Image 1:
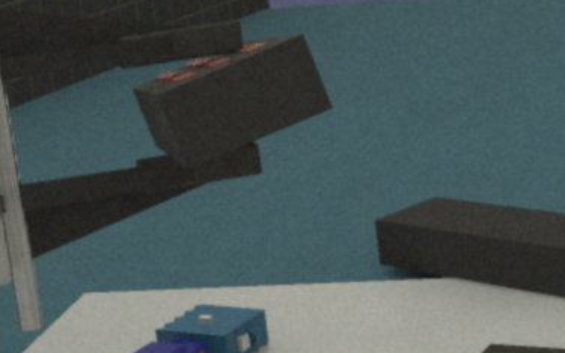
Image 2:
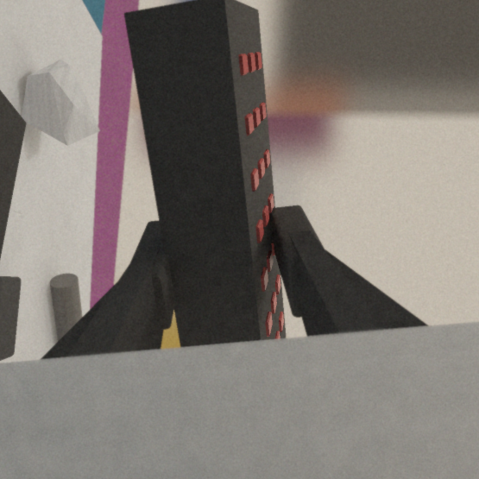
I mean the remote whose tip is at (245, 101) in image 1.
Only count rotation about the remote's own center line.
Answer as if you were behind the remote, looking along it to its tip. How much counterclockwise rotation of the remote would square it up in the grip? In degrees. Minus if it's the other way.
14
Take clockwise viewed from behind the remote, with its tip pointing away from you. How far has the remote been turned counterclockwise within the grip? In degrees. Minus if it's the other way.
-14
